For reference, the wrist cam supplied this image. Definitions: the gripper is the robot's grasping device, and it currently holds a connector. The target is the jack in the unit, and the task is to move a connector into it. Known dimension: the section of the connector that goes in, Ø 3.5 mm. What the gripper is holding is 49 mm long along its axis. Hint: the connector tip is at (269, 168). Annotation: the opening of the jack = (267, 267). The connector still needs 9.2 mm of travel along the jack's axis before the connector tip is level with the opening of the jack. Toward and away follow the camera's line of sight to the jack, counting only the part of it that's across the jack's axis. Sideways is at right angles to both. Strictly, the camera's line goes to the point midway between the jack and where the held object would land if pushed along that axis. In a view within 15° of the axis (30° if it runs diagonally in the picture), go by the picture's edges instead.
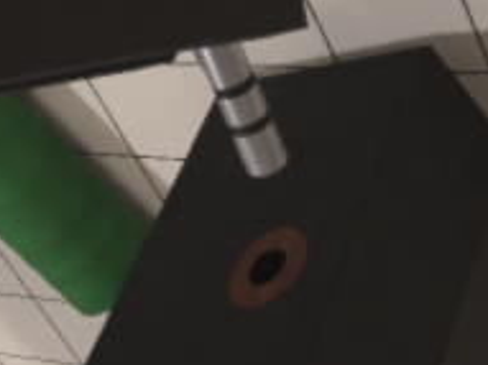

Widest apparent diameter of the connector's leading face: 30 px
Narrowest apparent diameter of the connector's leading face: 14 px
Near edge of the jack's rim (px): (276, 277)
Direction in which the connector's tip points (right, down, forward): [0.35, 0.89, 0.29]
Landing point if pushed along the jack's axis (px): (332, 239)
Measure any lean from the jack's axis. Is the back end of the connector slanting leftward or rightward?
It slants rightward.
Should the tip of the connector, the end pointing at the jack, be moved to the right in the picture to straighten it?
Yes
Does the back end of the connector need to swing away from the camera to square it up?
No
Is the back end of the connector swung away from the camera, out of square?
Yes
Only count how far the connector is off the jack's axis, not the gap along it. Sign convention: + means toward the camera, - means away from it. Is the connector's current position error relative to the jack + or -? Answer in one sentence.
The error is +.
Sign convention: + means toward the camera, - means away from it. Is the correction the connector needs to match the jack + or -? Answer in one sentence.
The correction is -.
